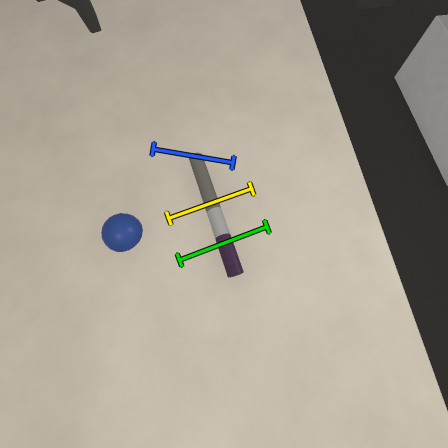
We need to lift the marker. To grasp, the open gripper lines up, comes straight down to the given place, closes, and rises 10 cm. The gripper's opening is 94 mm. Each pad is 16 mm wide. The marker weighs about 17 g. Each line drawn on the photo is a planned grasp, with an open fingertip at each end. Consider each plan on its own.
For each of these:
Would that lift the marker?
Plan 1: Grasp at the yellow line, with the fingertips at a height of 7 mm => Yes
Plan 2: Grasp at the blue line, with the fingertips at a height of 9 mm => No
